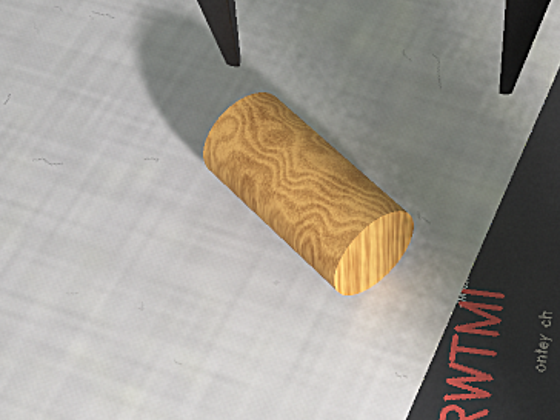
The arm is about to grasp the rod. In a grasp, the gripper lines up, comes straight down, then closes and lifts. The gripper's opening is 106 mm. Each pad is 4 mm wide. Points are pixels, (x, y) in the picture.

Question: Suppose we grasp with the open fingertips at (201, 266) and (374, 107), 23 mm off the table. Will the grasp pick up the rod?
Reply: Yes
